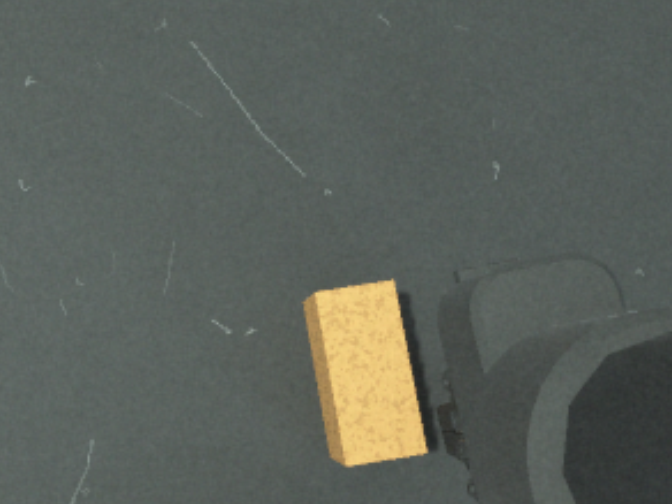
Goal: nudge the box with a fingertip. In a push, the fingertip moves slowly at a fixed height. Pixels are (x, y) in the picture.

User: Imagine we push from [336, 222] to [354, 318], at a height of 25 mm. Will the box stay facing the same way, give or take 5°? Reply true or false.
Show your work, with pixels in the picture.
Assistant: In the picture, it goes mostly down.
The center of mass is at [360, 372].
The push's line passes through the center of mass.
Pushing down, through the center of mass, slides it with almost no turn.
Answer: true
